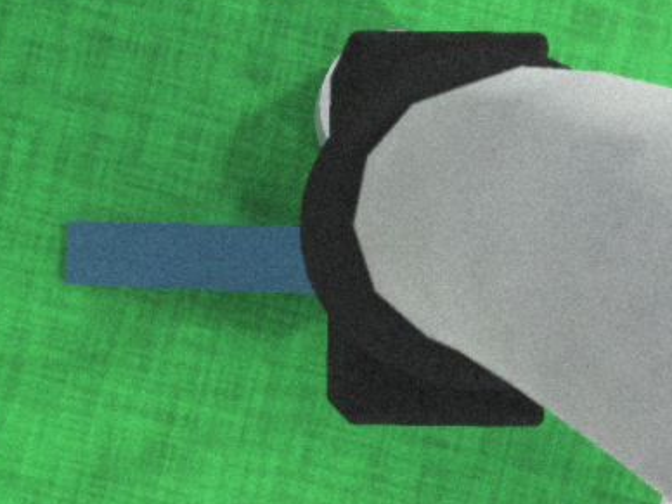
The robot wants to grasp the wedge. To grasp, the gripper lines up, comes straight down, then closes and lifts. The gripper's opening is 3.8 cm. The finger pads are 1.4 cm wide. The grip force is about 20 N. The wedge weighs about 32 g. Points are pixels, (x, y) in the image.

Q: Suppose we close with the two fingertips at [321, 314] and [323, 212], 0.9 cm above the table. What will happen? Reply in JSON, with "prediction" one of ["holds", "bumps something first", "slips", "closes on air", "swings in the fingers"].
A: {"prediction": "holds"}
